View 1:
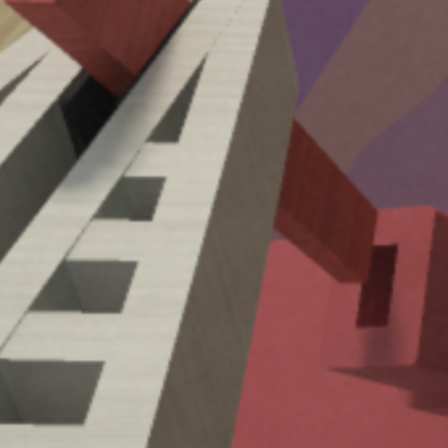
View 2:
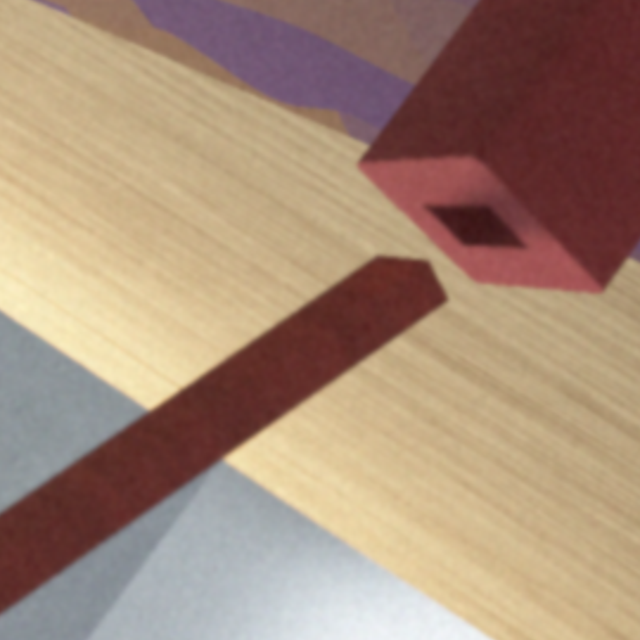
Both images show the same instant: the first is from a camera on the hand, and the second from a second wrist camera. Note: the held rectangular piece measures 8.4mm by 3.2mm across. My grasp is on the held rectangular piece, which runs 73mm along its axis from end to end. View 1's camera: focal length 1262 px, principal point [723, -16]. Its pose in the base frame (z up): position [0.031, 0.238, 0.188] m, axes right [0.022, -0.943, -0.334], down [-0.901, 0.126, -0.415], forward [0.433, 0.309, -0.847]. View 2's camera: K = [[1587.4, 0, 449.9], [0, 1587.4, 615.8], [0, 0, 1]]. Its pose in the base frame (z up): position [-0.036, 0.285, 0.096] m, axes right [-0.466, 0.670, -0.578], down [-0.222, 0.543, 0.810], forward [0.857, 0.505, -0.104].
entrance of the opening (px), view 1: [377, 285]
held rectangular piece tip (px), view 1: [359, 247]
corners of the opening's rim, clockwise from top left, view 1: [367, 246], [398, 243], [387, 326], [355, 327]
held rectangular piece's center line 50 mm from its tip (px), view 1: [189, 81]
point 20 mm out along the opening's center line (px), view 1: [268, 244]
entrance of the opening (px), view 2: [474, 226]
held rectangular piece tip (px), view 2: [412, 276]
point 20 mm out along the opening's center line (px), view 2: [304, 458]
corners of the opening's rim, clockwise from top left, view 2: [421, 205], [487, 204], [530, 249], [463, 245]
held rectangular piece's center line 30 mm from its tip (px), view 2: [59, 521]
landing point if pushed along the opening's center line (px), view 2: [450, 225]
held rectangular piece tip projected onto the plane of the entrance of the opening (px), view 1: [381, 256]
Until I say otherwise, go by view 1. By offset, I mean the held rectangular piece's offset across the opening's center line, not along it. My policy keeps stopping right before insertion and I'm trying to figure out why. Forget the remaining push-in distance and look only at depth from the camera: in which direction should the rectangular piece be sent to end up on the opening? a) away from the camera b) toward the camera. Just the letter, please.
b
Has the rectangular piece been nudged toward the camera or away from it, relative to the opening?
Away from it
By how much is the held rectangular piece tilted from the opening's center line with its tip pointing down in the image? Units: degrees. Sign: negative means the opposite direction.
7
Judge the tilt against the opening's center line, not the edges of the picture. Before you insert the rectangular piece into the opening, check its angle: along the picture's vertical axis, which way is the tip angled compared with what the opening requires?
Down
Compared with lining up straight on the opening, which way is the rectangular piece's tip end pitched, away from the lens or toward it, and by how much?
Away from the lens, 17°
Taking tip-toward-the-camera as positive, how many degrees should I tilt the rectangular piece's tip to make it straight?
17 degrees
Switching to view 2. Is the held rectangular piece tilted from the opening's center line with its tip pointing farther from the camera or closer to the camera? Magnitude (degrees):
farther, 6°
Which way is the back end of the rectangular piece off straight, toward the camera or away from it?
Toward the camera, by 6°.
